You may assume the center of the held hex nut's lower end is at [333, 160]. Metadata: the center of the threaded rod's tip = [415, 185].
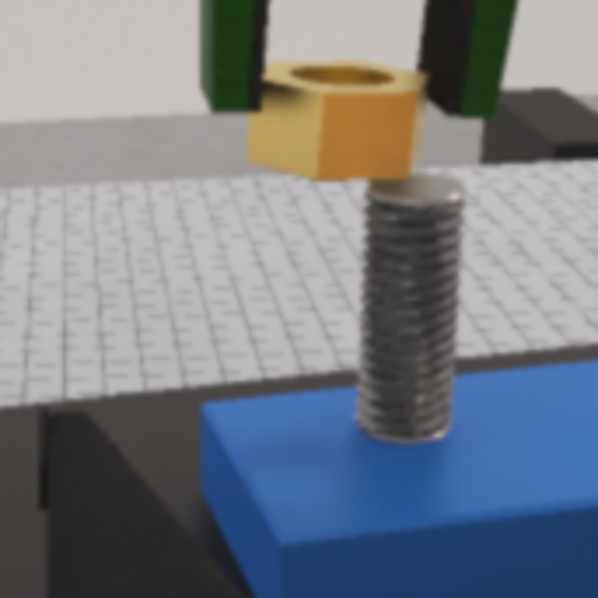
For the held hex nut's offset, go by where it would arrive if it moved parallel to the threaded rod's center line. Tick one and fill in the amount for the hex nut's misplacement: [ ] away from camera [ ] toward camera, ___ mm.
Away from camera, 8 mm
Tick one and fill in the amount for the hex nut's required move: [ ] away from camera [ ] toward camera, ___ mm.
Toward camera, 8 mm
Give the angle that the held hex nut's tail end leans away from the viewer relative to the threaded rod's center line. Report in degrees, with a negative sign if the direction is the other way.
1
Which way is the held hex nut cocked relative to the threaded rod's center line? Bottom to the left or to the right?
Left
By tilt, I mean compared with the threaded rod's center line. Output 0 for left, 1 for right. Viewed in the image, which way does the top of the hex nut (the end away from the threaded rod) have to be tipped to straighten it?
0
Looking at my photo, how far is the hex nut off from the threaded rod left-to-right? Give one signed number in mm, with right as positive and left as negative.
-13 mm
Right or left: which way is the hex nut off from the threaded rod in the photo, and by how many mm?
Left, 13 mm
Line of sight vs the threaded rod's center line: 74 degrees
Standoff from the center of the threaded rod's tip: 2 mm
